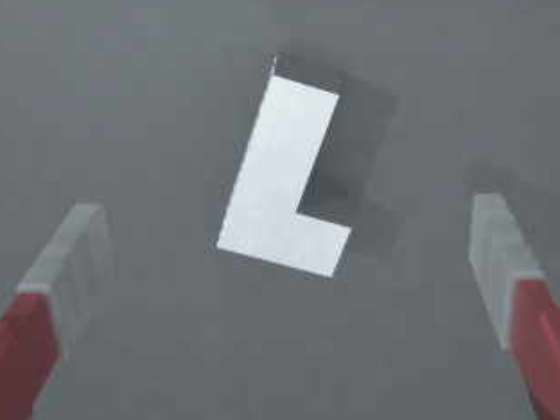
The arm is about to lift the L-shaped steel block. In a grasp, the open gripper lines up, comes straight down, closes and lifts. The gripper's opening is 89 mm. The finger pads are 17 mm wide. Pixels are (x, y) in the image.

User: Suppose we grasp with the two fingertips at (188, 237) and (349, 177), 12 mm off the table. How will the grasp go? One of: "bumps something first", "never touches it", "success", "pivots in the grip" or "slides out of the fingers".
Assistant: success
